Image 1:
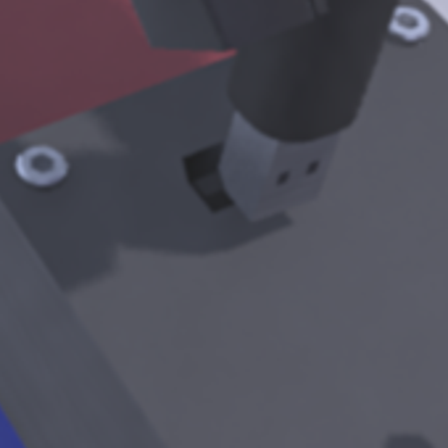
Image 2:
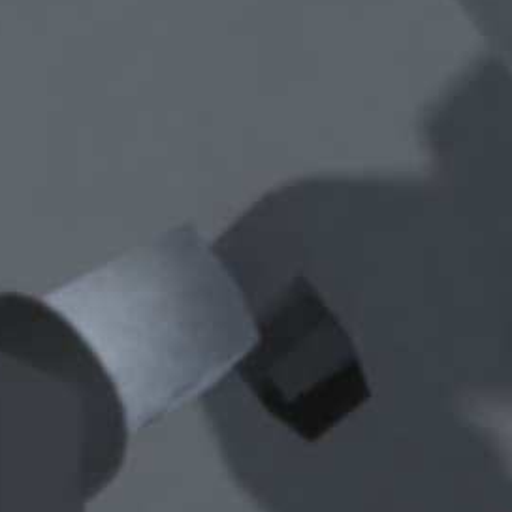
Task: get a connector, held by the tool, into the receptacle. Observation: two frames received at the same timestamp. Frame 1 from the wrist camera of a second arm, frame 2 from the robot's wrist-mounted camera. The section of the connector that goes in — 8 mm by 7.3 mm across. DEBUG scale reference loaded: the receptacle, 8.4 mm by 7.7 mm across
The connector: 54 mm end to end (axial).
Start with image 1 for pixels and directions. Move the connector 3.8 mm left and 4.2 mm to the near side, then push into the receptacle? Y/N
No. That move goes the wrong way. Tilt the connector's back end 3.7° left and 3.6° to the near side, pivoting on its leading end. Shift the connector 3.8 mm left and 4.2 mm to the far side. Then guide it straight in.
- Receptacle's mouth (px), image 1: (225, 173)
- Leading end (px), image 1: (262, 186)
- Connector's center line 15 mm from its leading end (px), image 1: (298, 78)
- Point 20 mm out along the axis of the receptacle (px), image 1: (253, 36)
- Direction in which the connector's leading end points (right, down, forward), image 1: [-0.08, 0.75, 0.66]
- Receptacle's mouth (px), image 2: (300, 365)
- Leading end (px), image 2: (197, 308)
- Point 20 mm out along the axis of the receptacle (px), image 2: (69, 510)
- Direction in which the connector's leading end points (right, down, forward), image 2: [0.59, -0.45, 0.67]
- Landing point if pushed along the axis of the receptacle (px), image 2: (242, 284)
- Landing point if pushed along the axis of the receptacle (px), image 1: (256, 212)
